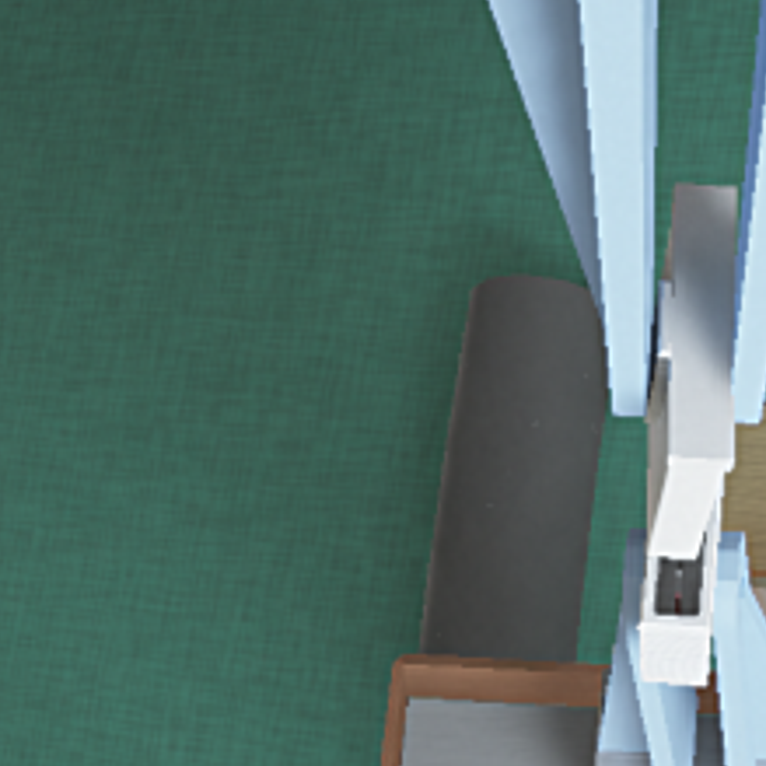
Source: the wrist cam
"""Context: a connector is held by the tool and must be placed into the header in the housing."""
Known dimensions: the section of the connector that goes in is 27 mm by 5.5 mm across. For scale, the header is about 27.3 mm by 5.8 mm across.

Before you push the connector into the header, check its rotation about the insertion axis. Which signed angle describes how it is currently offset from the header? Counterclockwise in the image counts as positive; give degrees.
+3.3°
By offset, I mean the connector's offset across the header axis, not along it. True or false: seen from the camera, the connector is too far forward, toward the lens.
True
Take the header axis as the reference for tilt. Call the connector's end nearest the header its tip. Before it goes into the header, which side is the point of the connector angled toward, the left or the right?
It's angled toward the left.
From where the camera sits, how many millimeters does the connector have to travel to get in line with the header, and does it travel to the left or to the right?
1.5 mm, to the right
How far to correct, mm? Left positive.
-1.5 mm
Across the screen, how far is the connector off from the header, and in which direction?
1.5 mm to the left
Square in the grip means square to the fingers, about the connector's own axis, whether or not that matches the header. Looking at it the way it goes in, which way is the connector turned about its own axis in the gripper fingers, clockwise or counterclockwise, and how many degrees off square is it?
1.9° counterclockwise
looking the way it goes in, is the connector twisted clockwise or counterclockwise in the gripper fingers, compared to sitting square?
counterclockwise
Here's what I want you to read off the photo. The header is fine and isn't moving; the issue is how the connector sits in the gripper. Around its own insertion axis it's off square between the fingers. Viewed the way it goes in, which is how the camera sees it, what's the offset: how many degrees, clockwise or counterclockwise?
1.9 degrees counterclockwise
